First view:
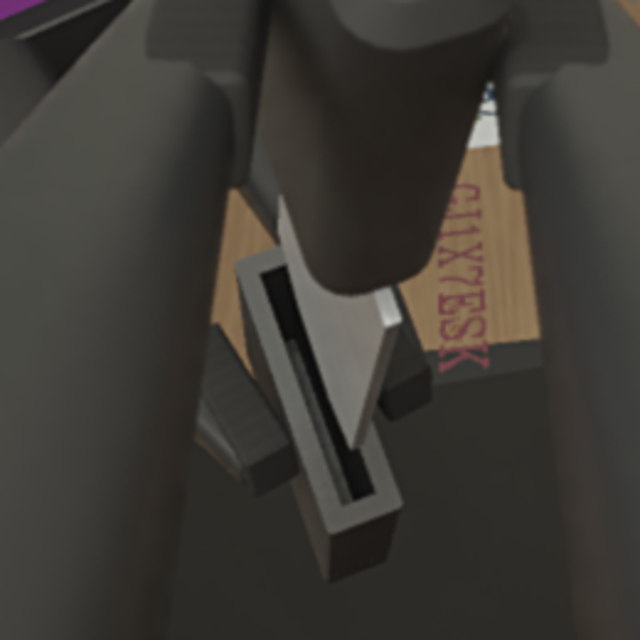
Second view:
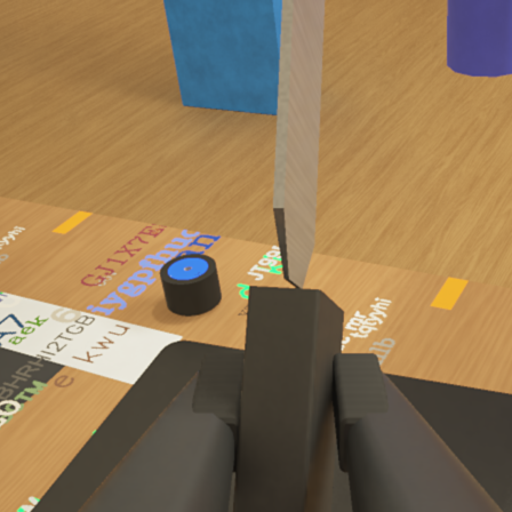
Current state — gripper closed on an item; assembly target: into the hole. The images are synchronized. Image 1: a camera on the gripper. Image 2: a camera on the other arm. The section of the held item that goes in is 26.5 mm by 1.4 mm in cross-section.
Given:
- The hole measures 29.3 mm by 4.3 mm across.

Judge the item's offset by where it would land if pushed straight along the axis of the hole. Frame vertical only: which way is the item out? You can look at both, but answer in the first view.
Toward the top
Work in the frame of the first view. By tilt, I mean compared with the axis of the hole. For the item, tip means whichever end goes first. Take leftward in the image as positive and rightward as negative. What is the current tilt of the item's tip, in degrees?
2°
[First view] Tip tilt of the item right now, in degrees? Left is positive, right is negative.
+2°
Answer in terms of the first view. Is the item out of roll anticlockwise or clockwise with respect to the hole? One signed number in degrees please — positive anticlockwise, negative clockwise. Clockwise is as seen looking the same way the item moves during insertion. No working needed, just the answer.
-1
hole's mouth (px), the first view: (316, 380)
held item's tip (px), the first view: (317, 352)
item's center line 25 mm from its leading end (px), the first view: (325, 297)
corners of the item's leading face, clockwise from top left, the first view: (299, 308), (305, 306), (335, 396), (329, 398)
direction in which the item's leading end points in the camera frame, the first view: [-0.08, 0.44, 0.90]
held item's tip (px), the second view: (293, 284)
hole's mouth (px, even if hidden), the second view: (302, 300)
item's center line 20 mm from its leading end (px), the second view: (299, 145)
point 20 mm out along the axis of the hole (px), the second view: (312, 164)
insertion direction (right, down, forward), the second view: [-0.07, 1.00, -0.05]
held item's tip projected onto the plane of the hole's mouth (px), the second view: (292, 298)
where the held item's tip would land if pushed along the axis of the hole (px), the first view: (317, 356)
